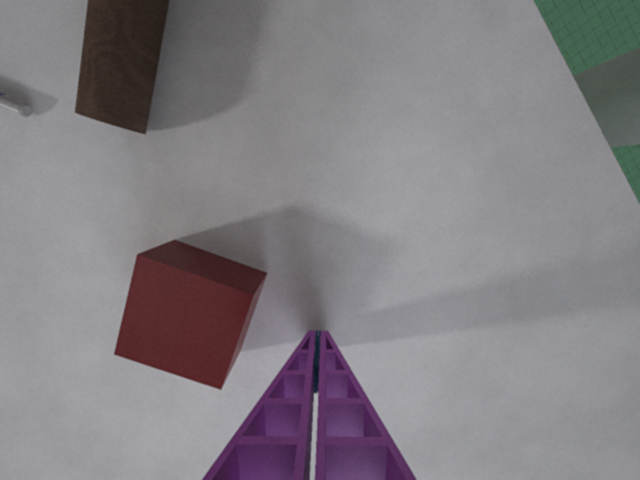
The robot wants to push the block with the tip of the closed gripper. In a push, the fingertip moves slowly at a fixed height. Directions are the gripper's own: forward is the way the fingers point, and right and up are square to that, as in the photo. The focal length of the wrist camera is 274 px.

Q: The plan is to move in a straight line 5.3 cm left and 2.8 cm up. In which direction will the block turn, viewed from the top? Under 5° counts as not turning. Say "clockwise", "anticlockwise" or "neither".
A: anticlockwise
